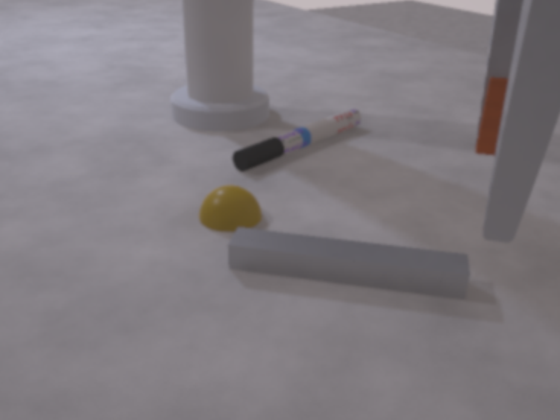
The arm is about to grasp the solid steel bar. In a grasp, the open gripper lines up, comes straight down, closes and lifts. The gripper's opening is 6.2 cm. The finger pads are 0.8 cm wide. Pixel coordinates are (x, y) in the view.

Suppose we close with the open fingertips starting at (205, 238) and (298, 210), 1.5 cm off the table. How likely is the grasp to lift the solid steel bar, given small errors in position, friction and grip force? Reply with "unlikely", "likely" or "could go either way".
unlikely
